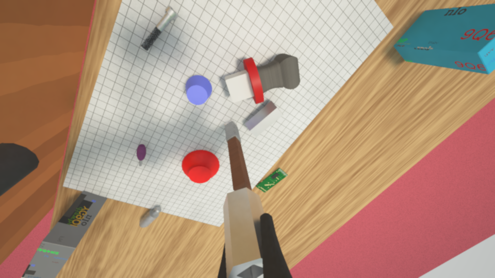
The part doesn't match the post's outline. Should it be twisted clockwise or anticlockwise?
clockwise
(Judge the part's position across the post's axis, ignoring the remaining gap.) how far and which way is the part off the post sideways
2.7 mm left
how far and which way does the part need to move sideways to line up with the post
2.7 mm right
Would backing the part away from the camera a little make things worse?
No
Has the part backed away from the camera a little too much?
No
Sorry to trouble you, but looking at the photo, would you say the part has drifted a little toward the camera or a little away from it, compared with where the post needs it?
toward
